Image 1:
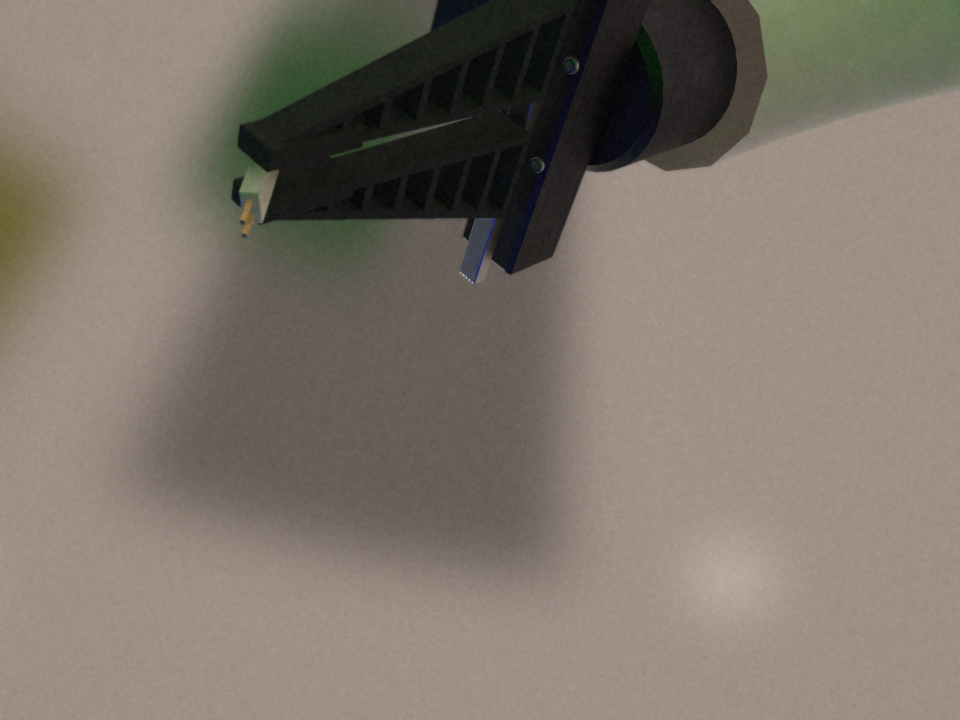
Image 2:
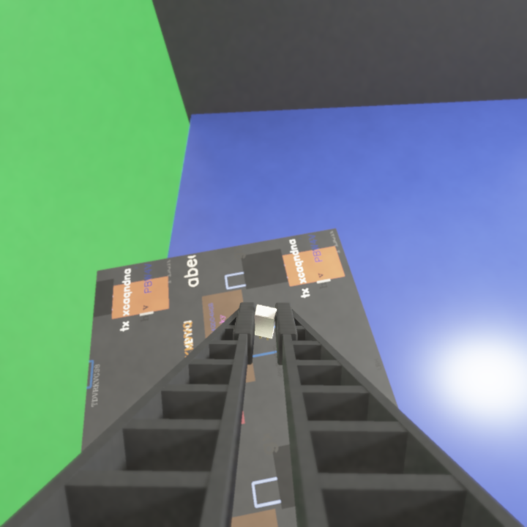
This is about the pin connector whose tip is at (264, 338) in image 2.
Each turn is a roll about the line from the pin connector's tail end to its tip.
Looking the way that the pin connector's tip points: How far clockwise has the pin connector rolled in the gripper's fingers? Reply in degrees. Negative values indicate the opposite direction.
+12

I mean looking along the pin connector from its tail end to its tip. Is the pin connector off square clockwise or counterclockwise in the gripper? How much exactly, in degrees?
clockwise, 12°
